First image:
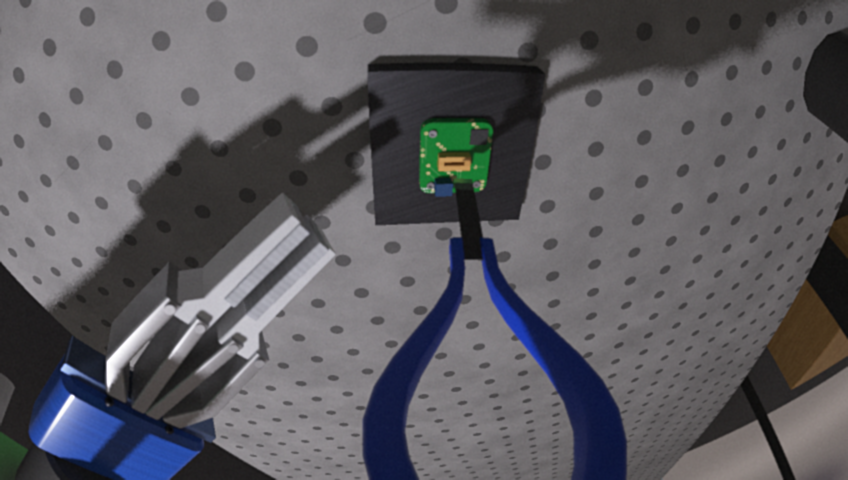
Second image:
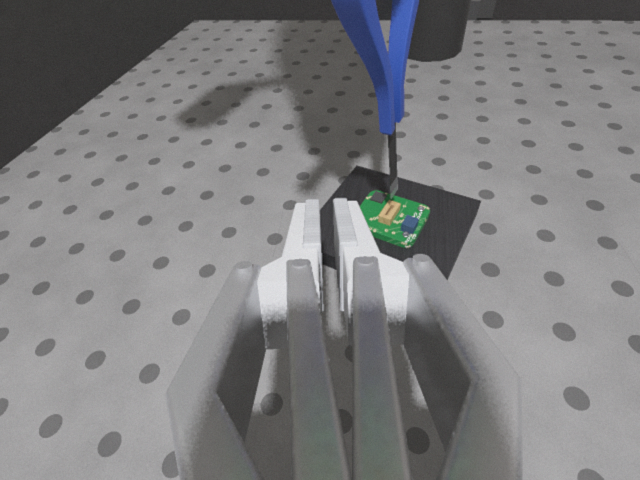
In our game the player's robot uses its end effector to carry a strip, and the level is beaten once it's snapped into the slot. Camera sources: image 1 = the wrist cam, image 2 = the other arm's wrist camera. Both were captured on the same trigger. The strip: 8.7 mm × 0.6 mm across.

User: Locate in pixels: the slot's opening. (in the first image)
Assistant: (454, 164)
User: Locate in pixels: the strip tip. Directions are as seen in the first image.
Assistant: (462, 179)
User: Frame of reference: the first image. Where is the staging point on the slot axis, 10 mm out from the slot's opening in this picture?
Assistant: (458, 175)
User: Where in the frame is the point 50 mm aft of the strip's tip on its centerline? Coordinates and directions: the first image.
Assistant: (473, 245)
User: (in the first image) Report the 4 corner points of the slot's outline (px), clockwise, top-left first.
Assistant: (444, 162), (464, 162), (464, 165), (444, 166)
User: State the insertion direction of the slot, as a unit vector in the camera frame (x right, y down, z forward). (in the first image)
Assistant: [-0.09, -0.66, 0.75]
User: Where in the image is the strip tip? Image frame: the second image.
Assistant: (394, 193)
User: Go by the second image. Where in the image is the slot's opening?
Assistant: (389, 209)
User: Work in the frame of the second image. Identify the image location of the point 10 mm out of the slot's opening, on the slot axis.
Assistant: (390, 197)
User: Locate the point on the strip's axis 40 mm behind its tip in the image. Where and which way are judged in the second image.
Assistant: (392, 136)
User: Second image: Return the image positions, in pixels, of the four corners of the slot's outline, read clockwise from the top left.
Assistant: (391, 204), (394, 205), (387, 215), (384, 214)
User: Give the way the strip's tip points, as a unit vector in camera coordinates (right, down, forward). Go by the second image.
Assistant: [0.18, 0.62, 0.76]
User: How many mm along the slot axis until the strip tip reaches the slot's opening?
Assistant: 11.8 mm
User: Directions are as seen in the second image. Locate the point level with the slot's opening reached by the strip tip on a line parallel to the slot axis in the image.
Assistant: (393, 208)
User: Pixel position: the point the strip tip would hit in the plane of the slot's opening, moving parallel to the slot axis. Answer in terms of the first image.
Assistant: (458, 166)
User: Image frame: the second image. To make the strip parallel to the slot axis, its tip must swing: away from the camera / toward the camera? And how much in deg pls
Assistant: toward, 3.7 degrees
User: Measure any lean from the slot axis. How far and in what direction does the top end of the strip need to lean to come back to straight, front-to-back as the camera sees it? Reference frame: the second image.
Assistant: 3.7° away from the camera
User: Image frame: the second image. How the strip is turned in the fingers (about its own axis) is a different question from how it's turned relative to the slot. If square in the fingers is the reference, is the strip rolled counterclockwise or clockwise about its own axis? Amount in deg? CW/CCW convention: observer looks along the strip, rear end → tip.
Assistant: clockwise, 1.8 degrees
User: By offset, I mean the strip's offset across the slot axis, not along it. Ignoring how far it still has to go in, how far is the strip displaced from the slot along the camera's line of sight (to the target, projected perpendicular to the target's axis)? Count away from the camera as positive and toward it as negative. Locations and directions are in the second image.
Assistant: +1.6 mm
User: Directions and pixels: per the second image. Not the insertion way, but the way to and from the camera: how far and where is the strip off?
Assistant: 1.6 mm too far from the camera
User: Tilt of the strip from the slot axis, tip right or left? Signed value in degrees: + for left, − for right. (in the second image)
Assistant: -5.3
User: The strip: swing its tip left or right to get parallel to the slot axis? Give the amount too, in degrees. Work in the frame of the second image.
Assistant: left, 5.3 degrees
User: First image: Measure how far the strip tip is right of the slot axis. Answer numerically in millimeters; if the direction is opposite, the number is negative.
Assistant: 1.7
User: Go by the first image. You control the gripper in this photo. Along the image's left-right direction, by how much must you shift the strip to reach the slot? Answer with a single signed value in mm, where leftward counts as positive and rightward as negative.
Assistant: +1.7 mm
